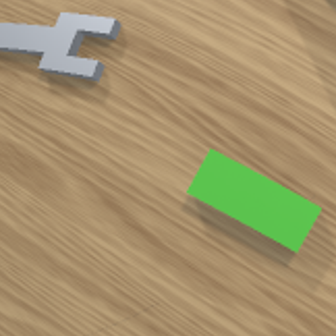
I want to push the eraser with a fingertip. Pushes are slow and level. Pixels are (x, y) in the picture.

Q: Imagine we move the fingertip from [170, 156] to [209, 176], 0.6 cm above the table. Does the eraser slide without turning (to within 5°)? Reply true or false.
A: true
